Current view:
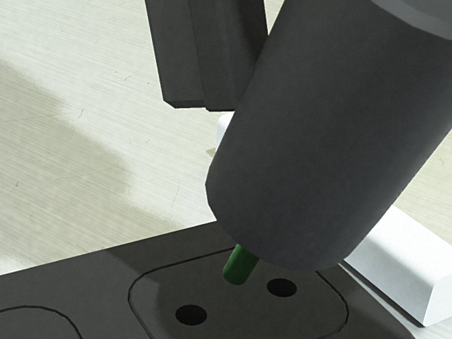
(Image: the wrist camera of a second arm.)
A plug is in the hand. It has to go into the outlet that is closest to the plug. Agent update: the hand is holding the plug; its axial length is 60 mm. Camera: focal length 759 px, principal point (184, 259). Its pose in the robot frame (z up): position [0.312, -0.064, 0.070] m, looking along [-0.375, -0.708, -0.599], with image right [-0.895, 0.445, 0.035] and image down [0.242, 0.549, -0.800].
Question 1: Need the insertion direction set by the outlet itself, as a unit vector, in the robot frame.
[0.00, 0.00, -1.00]

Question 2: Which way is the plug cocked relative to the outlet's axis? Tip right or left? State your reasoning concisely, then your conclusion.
Tip at (264, 246)
30 mm back along its center line: (337, 127)
If it were straight, that would be at (283, 87)
The difference has a component of 56.0 px right
At about 6.78 px/mm, that's 56.0 / 6.78 = 8.3 mm
Its tail end leans asin(8.3 / 30) = 16° that way, so its tip points left
Answer: Left

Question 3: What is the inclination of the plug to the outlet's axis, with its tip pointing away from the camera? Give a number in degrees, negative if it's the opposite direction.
15

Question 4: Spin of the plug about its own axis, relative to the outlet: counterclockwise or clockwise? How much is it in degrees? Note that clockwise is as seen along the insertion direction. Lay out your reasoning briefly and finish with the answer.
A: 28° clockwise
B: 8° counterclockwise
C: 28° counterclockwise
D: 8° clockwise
Across its tip, its midline runs from (255, 238) to (273, 253)
Matched to the outlet, that would run from (259, 236) to (269, 255)
So it's rolled about 28° counterclockwise
Answer: C

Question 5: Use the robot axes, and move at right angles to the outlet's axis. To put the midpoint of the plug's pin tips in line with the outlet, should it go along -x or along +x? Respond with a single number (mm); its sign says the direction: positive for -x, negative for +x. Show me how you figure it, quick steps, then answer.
Move right ≈ -3.7 mm, along [-0.83, 0.56, 0.00]
Move farther from the camera ≈ -2.6 mm, along [-0.56, -0.83, 0.00]
x: -3.7 × -0.83 + -2.6 × -0.56 = 4.5 mm
Answer: -4.5

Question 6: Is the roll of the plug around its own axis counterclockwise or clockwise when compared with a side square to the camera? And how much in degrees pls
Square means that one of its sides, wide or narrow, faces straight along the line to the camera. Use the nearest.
11° clockwise

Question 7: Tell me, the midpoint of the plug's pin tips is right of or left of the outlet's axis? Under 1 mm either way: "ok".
Right

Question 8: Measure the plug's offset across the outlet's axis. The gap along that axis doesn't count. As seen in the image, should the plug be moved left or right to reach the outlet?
Left

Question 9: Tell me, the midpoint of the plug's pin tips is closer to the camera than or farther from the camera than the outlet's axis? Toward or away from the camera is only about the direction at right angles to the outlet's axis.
Farther

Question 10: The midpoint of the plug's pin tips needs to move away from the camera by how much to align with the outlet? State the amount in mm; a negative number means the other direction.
-2.6

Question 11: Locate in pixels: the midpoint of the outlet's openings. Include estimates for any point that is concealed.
(237, 300)

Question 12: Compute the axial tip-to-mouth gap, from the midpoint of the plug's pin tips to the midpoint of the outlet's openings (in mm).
10.9

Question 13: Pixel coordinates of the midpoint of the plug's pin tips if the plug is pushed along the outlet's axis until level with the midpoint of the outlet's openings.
(258, 294)
